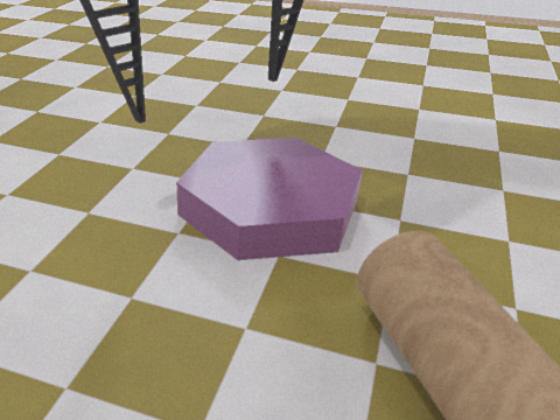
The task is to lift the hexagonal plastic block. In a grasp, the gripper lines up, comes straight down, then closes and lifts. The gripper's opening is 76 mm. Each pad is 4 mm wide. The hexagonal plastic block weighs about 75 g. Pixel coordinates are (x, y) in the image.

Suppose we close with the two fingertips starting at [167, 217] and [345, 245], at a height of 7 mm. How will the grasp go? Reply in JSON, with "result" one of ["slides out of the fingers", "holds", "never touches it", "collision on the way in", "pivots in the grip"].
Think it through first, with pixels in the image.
Way in: clear.
The fingers overlap it by 10 mm from their tips.
They meet a corner or a slope.
That's too steep for friction to hold.
Answer: {"result": "slides out of the fingers"}
